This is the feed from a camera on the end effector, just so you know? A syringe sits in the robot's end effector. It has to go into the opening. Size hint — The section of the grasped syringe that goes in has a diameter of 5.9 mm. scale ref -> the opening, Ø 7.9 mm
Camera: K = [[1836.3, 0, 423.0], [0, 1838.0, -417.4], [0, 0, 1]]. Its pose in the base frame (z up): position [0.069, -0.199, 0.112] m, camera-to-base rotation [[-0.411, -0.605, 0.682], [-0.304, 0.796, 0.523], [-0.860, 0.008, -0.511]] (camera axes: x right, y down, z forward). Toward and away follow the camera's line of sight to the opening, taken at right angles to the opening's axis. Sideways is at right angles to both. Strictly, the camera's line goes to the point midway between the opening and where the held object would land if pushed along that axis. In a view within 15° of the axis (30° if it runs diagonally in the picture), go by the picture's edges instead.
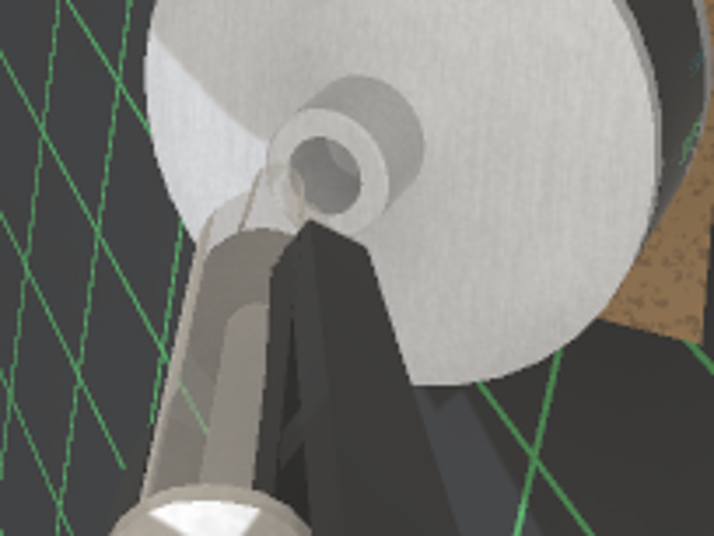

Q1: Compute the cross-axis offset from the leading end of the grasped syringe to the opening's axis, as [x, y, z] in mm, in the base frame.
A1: [-1.6, 3.5, 0.3]
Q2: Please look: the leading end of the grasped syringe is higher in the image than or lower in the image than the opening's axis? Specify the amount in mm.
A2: higher, 2.1 mm
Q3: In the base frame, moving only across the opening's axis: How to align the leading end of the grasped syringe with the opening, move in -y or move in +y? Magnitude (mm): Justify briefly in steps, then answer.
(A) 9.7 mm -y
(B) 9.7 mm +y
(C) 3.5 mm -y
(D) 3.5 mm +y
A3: Move down in the image ≈ 2.1 mm, along [-0.84, 0.27, -0.47]
Move away from the camera ≈ 3.2 mm, along [0.07, 0.91, 0.40]
y: 2.1 × 0.27 + 3.2 × 0.91 = 3.5 mm
Answer: D
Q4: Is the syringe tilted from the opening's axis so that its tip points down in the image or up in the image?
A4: up
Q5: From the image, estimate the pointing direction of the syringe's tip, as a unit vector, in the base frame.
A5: [0.77, 0.39, -0.50]
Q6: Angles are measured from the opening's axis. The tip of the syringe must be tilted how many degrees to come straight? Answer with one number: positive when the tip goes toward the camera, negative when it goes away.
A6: +13°
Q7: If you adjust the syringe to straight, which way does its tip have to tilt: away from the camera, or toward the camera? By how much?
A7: Toward the camera, 13 degrees
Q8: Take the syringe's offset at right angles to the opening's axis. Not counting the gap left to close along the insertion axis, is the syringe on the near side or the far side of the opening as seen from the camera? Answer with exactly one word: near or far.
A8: near
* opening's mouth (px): (324, 176)
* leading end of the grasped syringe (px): (278, 187)
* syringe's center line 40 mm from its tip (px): (237, 465)
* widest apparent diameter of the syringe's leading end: 52 px
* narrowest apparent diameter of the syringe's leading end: 48 px
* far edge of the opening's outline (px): (299, 199)
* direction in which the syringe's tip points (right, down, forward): [-0.01, -0.16, 0.99]
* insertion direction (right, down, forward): [0.36, -0.09, 0.93]
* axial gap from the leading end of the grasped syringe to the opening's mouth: 11.8 mm
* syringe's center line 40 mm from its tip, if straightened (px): (33, 409)
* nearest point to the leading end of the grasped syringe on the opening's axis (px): (271, 226)
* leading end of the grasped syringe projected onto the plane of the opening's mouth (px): (331, 139)
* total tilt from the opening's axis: 22 deg
